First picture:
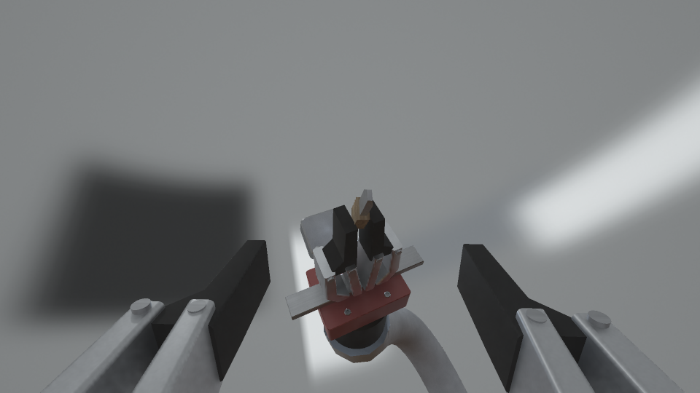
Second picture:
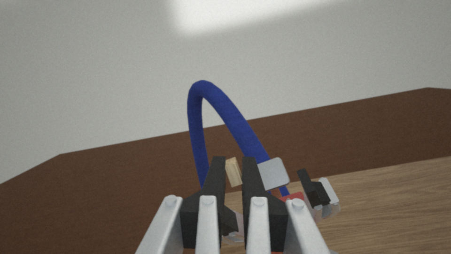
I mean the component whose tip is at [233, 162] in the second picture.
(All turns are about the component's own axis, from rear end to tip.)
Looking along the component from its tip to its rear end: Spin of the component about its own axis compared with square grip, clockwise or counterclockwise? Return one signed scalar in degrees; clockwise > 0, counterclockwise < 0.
20.1
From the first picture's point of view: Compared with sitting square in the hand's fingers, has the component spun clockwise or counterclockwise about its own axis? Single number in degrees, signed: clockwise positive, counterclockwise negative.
20.1
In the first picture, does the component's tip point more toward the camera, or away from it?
toward
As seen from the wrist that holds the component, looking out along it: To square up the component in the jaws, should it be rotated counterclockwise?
no
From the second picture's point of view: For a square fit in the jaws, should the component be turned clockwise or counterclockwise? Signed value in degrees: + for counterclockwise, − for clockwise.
-20.1
